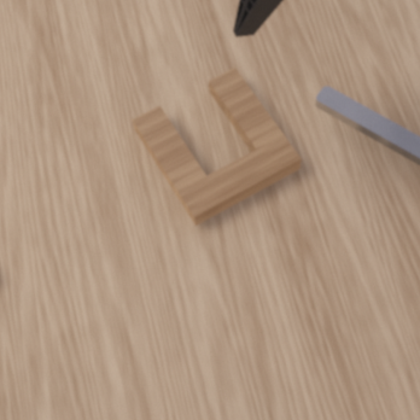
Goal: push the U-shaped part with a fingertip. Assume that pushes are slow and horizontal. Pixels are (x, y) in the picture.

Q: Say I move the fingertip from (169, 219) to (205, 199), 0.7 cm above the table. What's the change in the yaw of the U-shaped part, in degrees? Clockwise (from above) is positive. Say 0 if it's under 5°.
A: -13

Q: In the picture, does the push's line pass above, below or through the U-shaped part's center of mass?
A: Below it

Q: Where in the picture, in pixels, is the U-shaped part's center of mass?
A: (220, 150)

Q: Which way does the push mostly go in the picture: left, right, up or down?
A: right
